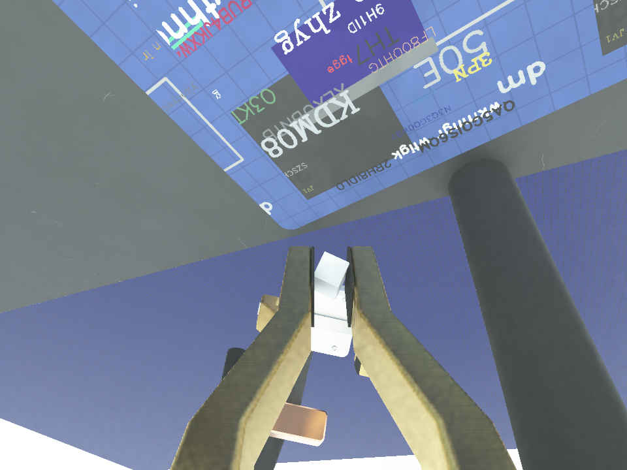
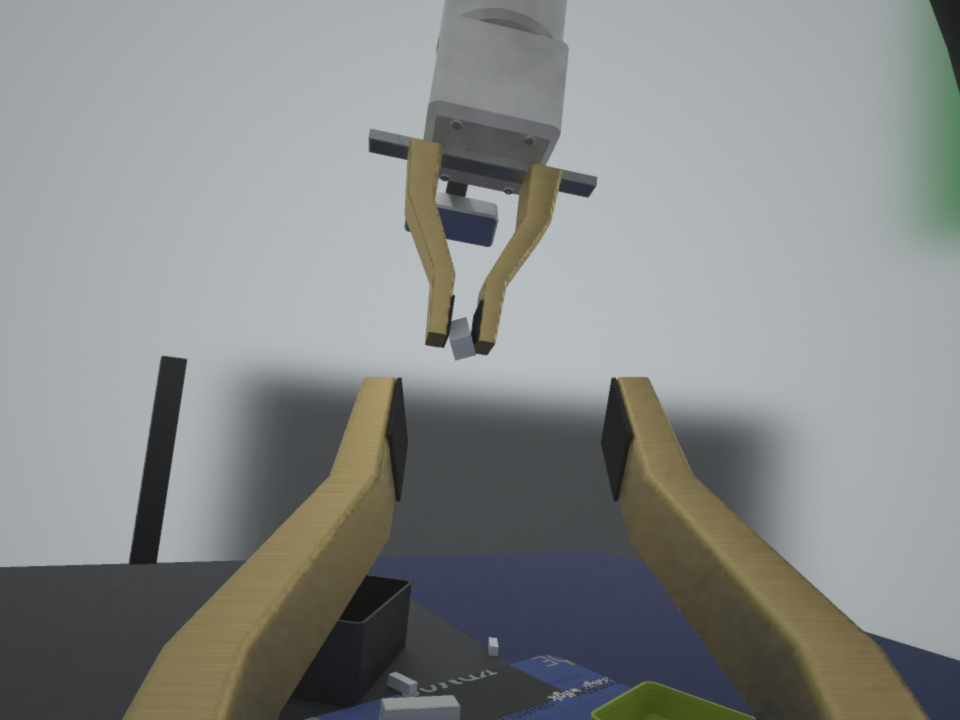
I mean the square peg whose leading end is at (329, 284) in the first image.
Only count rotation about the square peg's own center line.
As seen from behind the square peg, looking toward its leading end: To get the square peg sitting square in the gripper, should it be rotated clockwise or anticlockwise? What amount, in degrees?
25.4° anticlockwise
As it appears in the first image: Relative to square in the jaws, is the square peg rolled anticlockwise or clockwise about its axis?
clockwise
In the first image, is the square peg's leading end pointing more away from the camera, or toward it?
away
